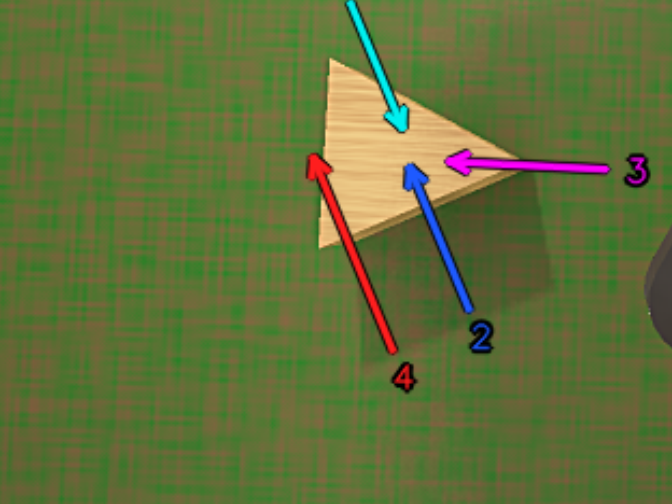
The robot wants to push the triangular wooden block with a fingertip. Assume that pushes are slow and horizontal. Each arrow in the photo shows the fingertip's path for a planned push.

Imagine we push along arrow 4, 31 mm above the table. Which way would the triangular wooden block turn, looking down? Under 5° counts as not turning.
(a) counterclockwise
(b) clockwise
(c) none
b
